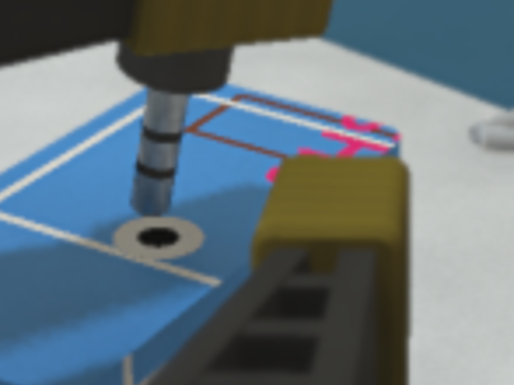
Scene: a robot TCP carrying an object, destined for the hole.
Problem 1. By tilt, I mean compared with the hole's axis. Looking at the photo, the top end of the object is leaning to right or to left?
right
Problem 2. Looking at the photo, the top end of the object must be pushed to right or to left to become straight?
left
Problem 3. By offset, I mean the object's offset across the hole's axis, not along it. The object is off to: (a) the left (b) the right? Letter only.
a
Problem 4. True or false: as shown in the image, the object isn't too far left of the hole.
False
